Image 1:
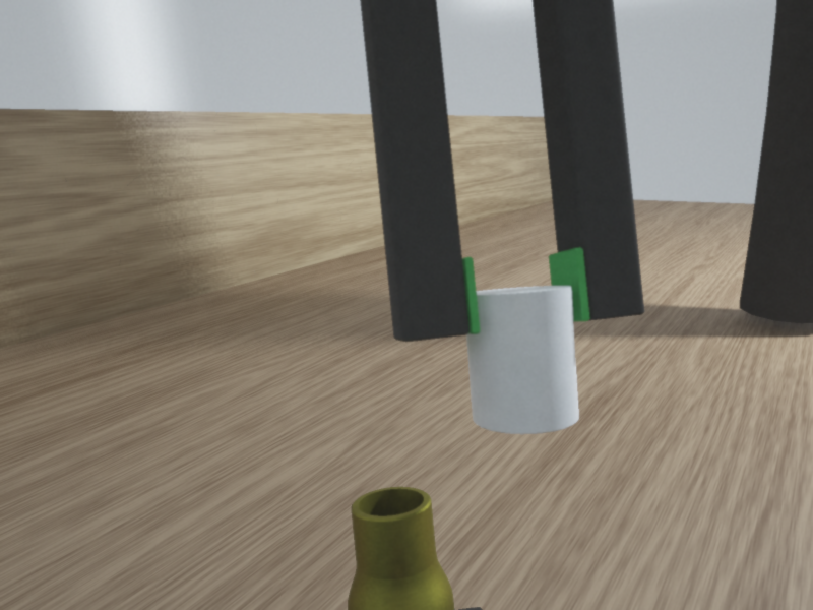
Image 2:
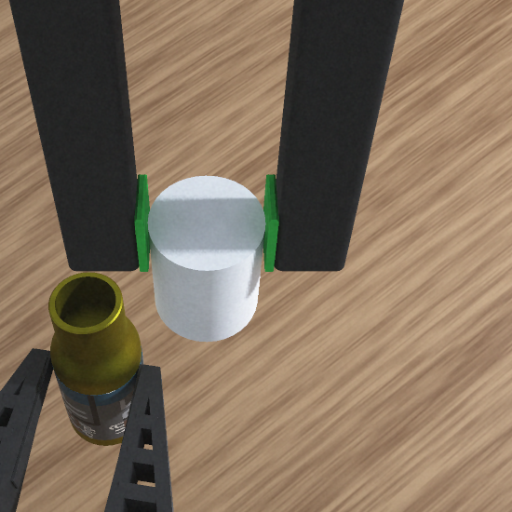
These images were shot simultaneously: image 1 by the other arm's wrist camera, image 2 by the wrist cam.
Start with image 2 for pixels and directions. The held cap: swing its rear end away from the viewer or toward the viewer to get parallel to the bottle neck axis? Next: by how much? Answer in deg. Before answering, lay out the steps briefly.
If it were straight, the held cap would be seen about 34° from end-on
It's seen about 31° from end-on
Its rear end leans 34 - 31 = 3° toward the viewer, so its leading end points away from the viewer
Answer: away, 3°
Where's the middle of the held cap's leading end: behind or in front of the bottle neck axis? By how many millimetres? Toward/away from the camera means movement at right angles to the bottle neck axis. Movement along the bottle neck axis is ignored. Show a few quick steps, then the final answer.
Image 2: leading end at (206, 296), bottle neck at (85, 301)
Image 1: leading end at (524, 417), bottle neck at (391, 501)
Let g be the gap along the axis, d the offset away from image 2's camera, and s the offset to the right in image 2
s ≈ 26.1 mm
In image 2 it looks -4.6 mm out along the axis: 0.56 g + 0.82 d - 0.1 s = -4.6
In image 1 it looks 12.8 mm out along the axis: 0.93 g + 0.36 d + 0.11 s = 12.8
Solving: g = 15.8 mm, d = -13.2 mm
Answer: in front, 13.2 mm
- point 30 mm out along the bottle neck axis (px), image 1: (377, 360)
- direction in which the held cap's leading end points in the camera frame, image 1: [0.08, 0.99, 0.07]
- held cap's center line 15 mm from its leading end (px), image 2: (206, 256)
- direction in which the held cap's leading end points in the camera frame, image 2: [0.00, 0.57, 0.82]
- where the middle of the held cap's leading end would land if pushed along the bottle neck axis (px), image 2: (206, 336)
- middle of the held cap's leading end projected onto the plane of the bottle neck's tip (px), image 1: (531, 494)
